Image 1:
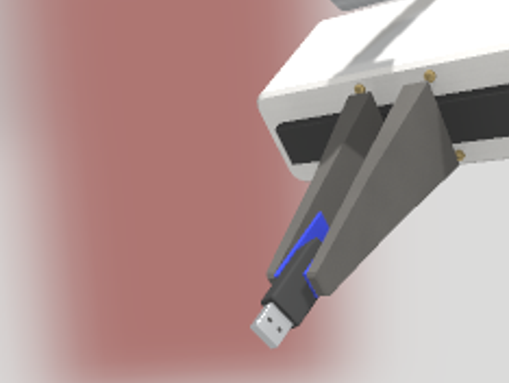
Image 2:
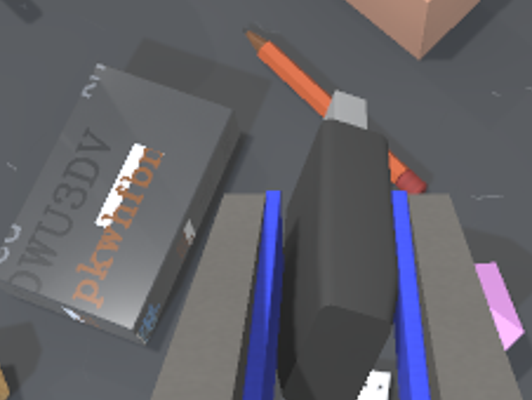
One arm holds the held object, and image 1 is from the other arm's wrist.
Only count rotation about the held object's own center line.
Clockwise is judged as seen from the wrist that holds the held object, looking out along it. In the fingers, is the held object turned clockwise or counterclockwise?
clockwise
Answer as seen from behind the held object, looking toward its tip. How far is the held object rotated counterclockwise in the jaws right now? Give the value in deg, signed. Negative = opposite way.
-20
